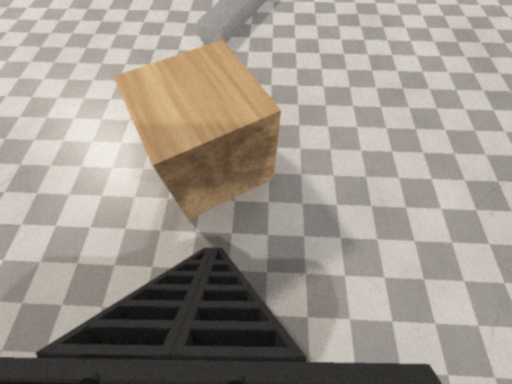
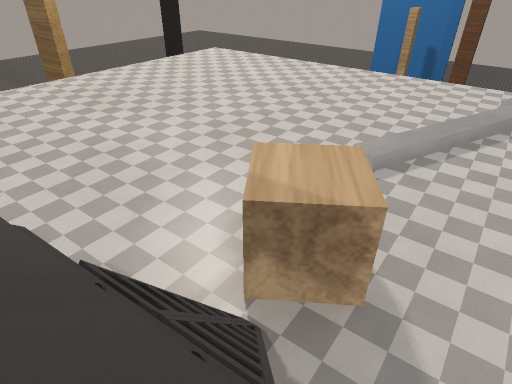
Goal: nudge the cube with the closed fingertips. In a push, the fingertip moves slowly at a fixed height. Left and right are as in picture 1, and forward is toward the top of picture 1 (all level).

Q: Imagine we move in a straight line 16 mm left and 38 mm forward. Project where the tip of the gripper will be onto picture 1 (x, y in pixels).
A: (190, 191)

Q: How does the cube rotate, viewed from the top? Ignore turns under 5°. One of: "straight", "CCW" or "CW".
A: CW

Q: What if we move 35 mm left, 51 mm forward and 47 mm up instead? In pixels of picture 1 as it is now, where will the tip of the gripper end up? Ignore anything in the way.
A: (124, 112)
